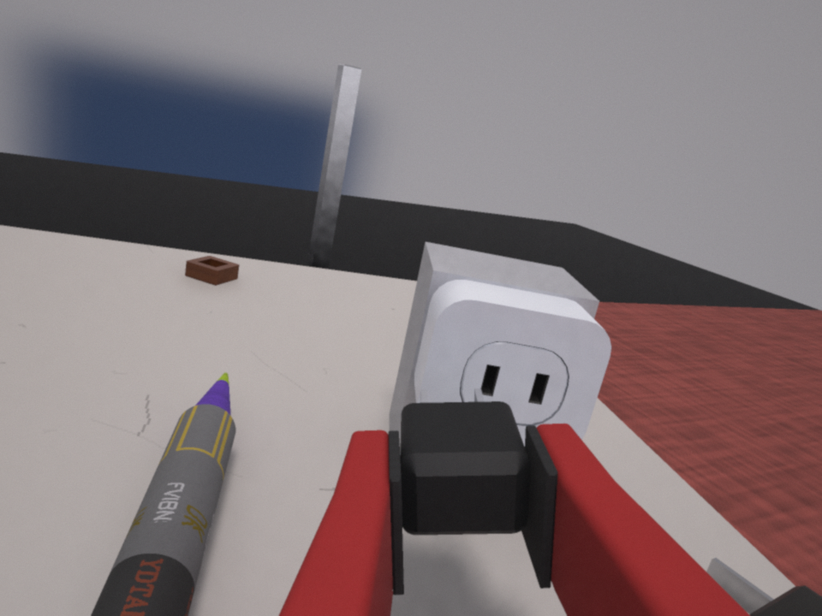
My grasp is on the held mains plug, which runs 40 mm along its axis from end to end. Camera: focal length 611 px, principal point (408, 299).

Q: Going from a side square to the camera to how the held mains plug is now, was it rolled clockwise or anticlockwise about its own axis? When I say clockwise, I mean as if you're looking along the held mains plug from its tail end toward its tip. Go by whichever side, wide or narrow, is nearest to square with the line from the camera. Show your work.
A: Across its tip, its midline runs from (420, 401) to (480, 399)
Square to the camera, that would run from (420, 404) to (480, 396)
So it's rolled about 8° clockwise
=> Clockwise
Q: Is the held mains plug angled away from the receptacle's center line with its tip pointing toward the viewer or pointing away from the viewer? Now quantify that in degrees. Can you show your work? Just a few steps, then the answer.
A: Tip at (450, 400)
30 mm back along its center line: (461, 471)
If it were straight, that would be at (465, 471)
The difference has a component of 1.8 px toward the viewer
At about 4.58 px/mm, that's 1.8 / 4.58 = 0.4 mm
Its tail end leans asin(0.4 / 30) = 1° that way, so its tip points away from the viewer
=> 1 degree away
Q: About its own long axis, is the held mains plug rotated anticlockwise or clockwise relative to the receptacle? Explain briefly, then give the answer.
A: Across its tip, its midline runs from (420, 401) to (480, 399)
Matched to the receptacle, that would run from (421, 395) to (479, 405)
So it's rolled about 12° anticlockwise
=> Anticlockwise
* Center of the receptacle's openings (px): (514, 384)
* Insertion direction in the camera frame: [-0.03, -0.30, 0.95]
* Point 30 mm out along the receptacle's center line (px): (543, 448)
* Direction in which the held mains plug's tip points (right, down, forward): [0.00, -0.29, 0.96]
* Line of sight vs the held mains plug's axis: 27 degrees
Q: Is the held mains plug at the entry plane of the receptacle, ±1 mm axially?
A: No
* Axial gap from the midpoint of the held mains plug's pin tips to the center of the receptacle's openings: 7.4 mm
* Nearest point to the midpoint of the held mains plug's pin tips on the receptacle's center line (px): (520, 398)
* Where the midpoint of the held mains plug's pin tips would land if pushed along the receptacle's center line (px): (447, 387)
